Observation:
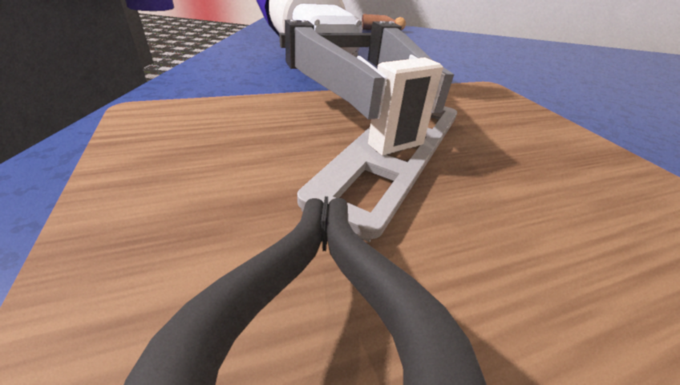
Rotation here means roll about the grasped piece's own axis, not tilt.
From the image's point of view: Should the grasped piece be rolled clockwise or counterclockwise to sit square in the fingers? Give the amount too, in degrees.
Clockwise, 9 degrees
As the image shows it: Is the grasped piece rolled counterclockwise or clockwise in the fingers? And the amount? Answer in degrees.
Counterclockwise, 9 degrees
